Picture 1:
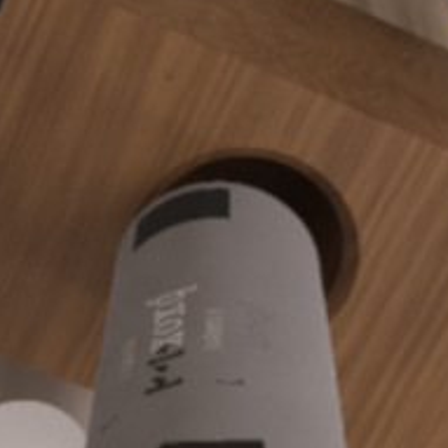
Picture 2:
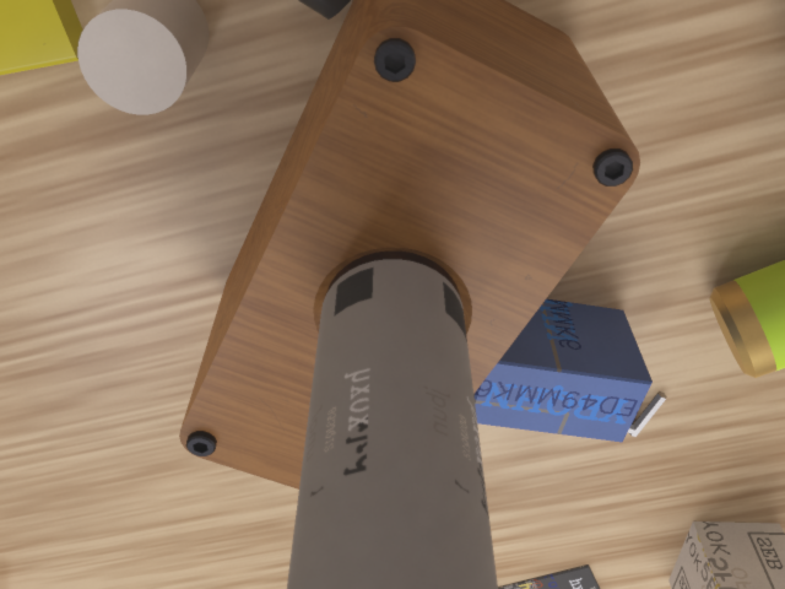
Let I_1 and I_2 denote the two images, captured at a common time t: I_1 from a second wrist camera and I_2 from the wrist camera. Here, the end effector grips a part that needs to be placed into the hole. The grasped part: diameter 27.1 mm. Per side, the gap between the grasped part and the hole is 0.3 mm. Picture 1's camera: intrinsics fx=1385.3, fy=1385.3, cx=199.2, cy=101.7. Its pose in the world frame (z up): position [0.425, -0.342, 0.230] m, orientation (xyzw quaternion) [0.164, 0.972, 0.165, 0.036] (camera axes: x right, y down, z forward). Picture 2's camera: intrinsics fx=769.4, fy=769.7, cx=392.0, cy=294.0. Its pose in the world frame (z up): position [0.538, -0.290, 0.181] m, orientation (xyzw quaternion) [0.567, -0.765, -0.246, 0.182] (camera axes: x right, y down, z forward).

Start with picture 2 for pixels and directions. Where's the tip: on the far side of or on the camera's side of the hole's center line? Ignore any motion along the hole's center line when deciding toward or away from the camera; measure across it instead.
camera's side
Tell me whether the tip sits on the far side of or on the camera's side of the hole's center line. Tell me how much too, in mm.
4 mm to the camera's side
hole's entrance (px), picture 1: [243, 255]
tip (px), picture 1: [217, 276]
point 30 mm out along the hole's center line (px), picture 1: [247, 368]
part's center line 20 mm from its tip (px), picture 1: [216, 352]
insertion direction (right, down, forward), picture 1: [0.02, -0.33, 0.94]
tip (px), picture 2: [392, 319]
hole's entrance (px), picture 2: [392, 314]
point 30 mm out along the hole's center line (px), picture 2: [392, 422]
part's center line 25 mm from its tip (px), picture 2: [392, 412]
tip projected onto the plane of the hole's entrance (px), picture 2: [392, 300]
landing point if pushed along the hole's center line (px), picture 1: [217, 256]
